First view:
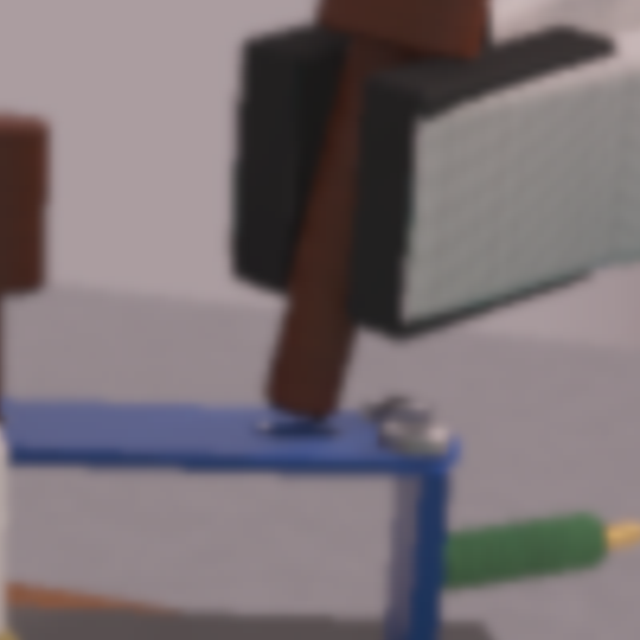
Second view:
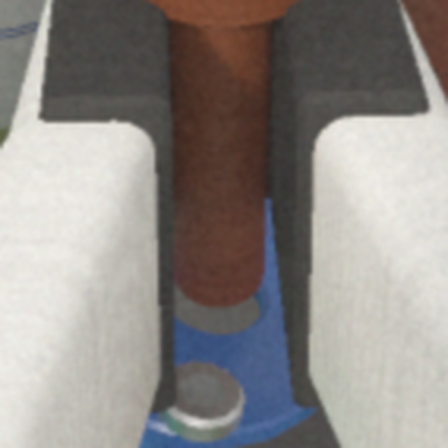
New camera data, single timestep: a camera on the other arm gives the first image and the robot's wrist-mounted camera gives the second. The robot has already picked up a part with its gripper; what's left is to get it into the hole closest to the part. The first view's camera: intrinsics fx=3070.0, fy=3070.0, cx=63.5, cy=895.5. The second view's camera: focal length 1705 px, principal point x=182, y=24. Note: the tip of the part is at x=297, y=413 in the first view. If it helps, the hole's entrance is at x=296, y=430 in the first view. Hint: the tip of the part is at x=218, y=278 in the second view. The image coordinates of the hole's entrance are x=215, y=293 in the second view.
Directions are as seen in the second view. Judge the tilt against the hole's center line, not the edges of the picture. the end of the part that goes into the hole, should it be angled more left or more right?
left
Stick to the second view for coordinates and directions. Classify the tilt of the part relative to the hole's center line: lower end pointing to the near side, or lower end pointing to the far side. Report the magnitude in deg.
9 degrees to the far side
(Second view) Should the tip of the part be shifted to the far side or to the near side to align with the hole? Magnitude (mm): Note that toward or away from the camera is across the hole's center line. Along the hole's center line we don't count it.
0.0 mm
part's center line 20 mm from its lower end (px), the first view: x=350, y=205
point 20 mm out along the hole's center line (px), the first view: x=309, y=217
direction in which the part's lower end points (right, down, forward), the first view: [-0.22, 0.91, 0.34]
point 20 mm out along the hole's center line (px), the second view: x=254, y=105
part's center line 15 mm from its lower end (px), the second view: x=219, y=154
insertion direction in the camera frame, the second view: [-0.14, 0.80, 0.58]
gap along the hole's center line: 1.7 mm
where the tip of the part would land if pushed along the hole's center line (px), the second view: x=215, y=293
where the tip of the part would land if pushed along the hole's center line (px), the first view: x=296, y=430
